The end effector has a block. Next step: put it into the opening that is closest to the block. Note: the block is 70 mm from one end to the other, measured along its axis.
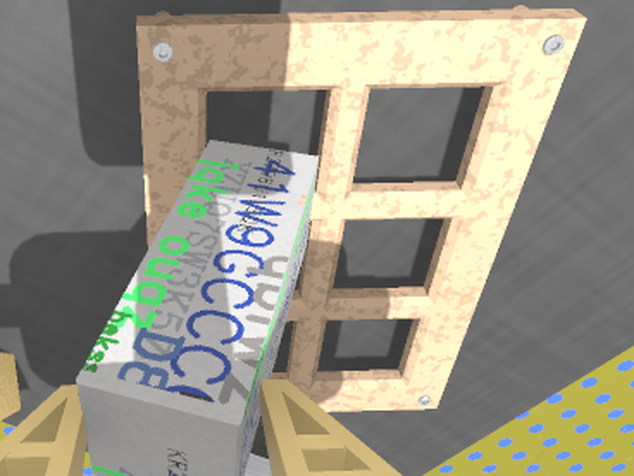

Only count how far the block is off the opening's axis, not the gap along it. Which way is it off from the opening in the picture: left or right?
Left

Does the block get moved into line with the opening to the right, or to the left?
right

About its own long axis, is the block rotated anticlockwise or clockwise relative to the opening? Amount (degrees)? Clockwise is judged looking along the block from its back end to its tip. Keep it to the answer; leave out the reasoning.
0°

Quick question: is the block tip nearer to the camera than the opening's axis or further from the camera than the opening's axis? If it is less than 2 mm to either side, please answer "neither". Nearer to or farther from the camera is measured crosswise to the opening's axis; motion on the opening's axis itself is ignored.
Further

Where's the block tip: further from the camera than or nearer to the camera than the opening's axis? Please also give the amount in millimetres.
Further, 2.4 mm

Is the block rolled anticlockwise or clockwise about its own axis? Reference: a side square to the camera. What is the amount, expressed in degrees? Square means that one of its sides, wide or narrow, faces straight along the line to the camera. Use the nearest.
Anticlockwise, 14°

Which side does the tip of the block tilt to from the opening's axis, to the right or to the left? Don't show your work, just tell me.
Right

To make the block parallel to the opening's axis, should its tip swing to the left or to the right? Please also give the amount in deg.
Left, 19°
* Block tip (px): [260, 192]
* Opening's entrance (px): [265, 149]
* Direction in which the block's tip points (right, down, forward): [0.30, -0.60, 0.74]
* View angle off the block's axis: 36°
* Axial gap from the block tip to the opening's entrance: 13.4 mm
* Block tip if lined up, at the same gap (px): [273, 180]
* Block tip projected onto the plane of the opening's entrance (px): [253, 161]
